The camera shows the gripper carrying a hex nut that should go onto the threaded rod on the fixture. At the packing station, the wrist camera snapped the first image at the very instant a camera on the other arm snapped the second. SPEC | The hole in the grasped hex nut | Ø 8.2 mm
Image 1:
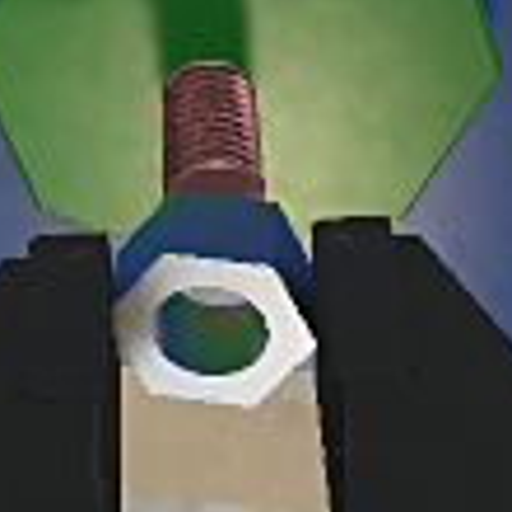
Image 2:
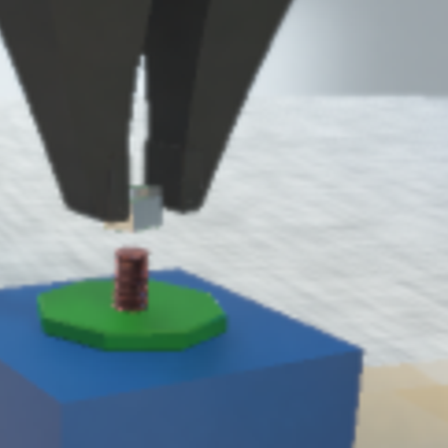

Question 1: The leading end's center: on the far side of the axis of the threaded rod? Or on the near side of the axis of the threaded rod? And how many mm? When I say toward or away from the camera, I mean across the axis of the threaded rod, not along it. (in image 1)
0.1 mm to the near side
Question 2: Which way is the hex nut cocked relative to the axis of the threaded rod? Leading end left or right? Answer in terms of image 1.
right
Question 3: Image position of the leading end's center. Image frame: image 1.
[218, 262]
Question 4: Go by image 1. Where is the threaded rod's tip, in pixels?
[215, 204]
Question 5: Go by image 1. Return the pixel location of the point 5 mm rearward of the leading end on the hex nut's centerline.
[212, 312]
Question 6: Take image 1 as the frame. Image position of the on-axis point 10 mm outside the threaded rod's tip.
[220, 301]
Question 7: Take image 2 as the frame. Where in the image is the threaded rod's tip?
[132, 250]
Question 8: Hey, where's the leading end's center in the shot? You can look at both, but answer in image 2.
[133, 223]
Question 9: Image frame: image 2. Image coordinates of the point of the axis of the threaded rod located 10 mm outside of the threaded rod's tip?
[134, 206]
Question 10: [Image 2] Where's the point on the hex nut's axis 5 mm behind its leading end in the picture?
[131, 201]
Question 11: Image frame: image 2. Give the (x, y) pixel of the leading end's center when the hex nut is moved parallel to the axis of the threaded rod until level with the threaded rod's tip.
[132, 250]
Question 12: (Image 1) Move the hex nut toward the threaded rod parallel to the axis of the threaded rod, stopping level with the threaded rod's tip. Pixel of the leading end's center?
[214, 204]
